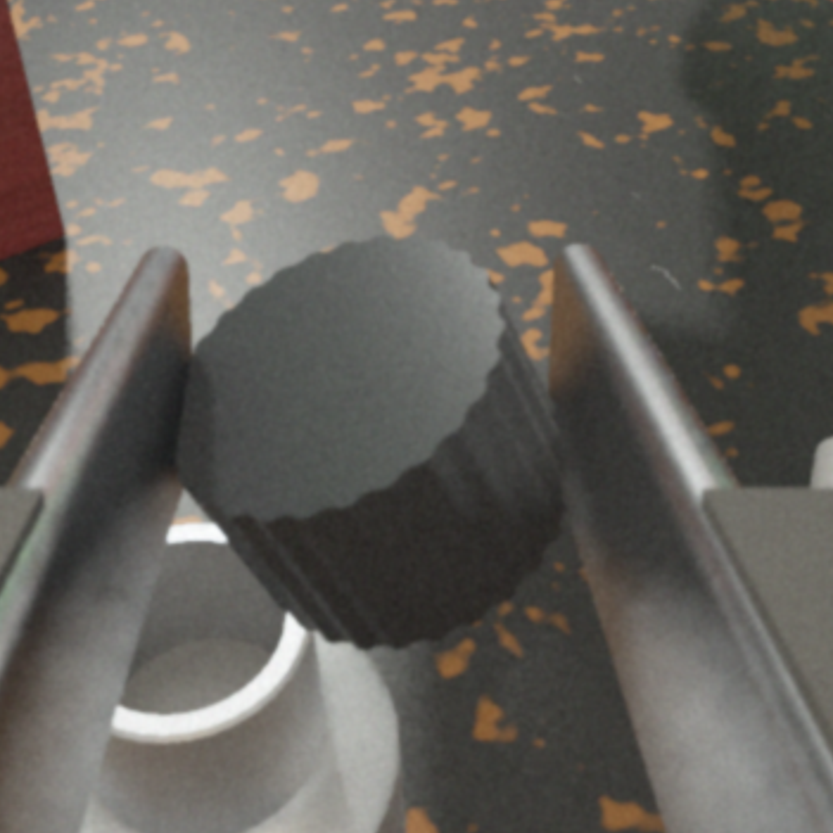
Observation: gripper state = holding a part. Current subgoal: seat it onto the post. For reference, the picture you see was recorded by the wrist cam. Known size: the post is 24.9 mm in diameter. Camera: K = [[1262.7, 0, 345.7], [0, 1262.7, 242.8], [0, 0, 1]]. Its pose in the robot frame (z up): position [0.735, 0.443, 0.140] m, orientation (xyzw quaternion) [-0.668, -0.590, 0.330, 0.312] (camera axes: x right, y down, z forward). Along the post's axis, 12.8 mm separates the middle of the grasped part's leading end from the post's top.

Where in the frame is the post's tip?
(181, 621)

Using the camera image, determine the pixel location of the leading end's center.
(411, 498)

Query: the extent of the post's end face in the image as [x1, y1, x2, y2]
[56, 525, 305, 733]

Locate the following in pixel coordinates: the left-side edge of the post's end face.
(56, 642)

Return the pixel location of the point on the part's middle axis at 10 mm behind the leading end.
(368, 429)

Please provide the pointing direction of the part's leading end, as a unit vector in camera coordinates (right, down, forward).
[0.40, 0.71, 0.58]

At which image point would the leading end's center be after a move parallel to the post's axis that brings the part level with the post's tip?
(417, 589)

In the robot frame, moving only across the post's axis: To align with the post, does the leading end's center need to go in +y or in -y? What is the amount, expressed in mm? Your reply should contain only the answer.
22.9 mm -y

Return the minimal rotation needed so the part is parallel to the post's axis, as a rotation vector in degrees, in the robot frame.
[-20, -2, 0]

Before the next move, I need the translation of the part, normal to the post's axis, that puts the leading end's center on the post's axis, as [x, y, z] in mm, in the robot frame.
[0.4, -22.9, 0.0]

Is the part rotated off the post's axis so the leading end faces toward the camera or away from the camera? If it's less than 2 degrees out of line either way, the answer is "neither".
neither

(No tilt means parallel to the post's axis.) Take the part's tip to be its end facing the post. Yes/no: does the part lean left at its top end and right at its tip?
yes

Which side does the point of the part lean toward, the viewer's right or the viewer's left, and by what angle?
The viewer's right, 20°

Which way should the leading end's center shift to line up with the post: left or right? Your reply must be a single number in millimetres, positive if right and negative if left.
-22.8
